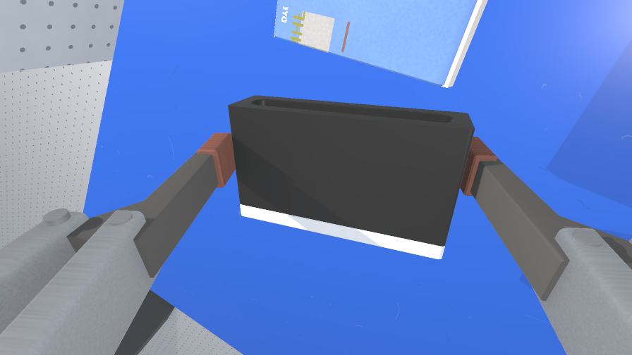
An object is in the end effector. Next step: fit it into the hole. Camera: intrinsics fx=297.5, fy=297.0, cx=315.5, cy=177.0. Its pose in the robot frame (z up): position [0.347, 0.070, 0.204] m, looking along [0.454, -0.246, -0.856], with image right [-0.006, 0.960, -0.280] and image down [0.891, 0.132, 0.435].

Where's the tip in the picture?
(351, 57)
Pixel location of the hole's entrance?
(343, 109)
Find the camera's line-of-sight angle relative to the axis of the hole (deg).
77°
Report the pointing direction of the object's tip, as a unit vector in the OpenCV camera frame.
[-0.18, 0.85, 0.49]
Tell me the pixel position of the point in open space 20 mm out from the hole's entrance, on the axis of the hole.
(346, 44)
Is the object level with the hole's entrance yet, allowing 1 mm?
no
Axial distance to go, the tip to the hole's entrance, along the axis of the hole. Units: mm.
15.6 mm
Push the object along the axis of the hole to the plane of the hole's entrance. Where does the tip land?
(348, 104)
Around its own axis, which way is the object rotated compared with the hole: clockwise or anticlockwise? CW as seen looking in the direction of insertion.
clockwise
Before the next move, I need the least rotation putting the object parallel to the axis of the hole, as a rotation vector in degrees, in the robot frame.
[0, -1, 11]
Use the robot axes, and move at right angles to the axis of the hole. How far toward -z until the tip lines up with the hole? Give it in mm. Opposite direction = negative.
-8.1
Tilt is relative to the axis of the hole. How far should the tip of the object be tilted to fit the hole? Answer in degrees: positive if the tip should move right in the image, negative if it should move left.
+10°
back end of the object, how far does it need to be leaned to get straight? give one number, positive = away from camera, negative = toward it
+3°
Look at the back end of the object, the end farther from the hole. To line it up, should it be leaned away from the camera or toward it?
Away
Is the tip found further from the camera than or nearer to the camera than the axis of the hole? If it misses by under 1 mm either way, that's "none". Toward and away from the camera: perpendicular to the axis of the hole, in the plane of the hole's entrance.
further
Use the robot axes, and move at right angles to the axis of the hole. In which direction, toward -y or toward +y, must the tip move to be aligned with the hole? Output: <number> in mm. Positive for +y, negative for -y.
-0.2
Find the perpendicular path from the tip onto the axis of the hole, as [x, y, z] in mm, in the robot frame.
[-0.1, -0.2, 8.1]
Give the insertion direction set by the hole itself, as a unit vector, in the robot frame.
[1.00, 0.00, 0.01]
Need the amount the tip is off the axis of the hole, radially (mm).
8.1 mm
